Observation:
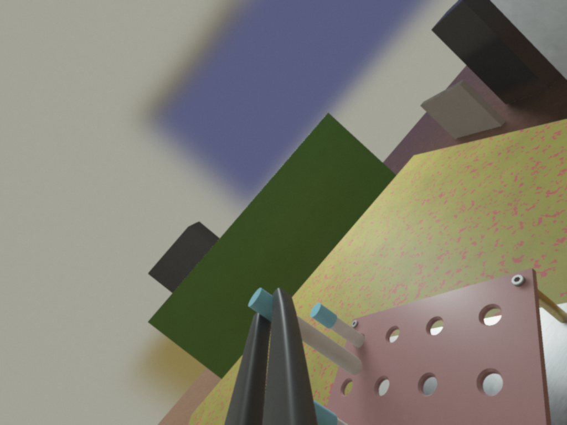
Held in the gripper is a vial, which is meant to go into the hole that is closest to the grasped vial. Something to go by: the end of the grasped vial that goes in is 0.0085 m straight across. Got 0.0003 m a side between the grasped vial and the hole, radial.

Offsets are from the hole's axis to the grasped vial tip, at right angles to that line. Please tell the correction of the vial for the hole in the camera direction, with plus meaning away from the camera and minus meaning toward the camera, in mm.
+4 mm
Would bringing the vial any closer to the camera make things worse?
Yes
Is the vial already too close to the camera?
Yes
